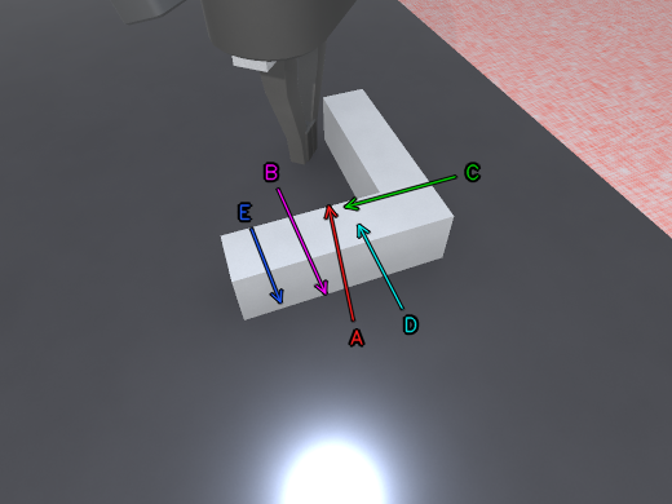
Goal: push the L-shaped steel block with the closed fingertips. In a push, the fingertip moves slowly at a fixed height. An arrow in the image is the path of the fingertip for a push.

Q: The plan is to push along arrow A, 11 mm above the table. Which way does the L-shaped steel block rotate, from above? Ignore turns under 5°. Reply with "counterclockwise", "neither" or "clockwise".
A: clockwise
